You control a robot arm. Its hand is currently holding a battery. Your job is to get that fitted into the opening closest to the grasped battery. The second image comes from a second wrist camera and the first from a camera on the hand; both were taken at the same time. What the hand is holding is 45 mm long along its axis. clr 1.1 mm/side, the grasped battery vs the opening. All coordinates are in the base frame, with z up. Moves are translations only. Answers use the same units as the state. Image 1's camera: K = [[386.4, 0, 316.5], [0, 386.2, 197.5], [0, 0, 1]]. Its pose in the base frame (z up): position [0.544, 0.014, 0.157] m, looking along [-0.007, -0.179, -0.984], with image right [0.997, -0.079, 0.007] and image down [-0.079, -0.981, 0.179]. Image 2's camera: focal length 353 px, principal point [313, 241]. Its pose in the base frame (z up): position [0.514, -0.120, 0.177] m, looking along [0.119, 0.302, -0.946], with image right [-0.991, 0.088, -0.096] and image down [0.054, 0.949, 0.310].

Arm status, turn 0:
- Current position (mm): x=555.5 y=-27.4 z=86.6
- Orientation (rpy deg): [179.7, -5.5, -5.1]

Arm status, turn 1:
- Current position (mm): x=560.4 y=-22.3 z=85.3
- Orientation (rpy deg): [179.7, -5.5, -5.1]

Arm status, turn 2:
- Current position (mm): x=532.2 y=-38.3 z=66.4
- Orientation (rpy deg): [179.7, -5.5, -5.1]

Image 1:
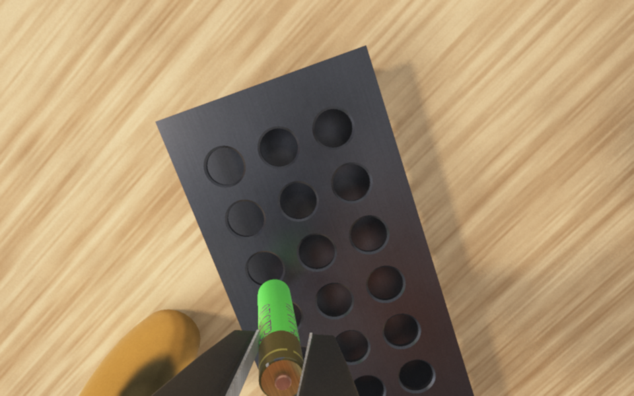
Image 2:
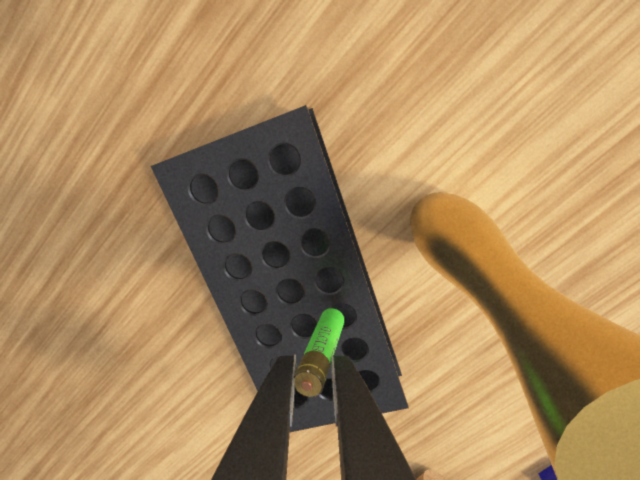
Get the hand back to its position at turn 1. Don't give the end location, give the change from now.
x=28.2 y=16.0 z=18.9
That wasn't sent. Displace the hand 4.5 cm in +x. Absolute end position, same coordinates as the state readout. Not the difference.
x=577.2 y=-38.3 z=66.4
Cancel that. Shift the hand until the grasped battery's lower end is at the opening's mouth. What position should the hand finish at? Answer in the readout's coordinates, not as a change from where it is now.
x=528.5 y=-33.4 z=56.4
